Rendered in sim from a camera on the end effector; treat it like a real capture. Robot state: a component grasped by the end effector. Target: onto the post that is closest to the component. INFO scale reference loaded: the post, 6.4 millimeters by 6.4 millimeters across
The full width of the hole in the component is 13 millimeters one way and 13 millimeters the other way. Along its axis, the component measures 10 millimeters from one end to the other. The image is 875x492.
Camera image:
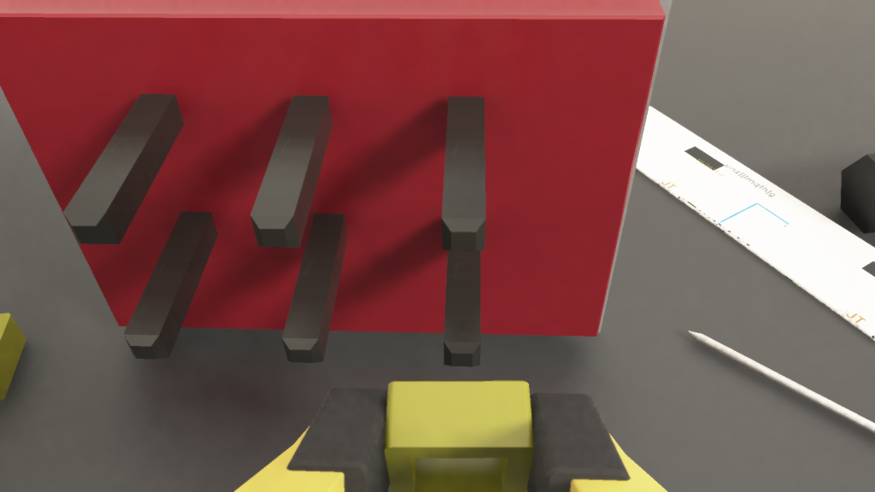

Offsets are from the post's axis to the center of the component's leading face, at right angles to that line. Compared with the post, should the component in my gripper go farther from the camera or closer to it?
It should go farther from the camera.

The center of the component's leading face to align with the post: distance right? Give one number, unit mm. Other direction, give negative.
0

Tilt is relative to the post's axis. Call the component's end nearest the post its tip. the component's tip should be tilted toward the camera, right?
no

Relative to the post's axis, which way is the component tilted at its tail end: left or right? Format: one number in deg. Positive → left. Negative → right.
-2

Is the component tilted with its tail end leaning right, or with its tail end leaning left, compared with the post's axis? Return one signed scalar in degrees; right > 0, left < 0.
2
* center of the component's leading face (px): [458, 413]
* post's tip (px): [461, 360]
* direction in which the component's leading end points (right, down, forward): [0.01, -0.76, 0.65]
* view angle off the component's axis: 63°
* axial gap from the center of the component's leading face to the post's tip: 16 mm
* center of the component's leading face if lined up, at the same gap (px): [460, 439]
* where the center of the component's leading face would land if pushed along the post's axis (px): [460, 332]
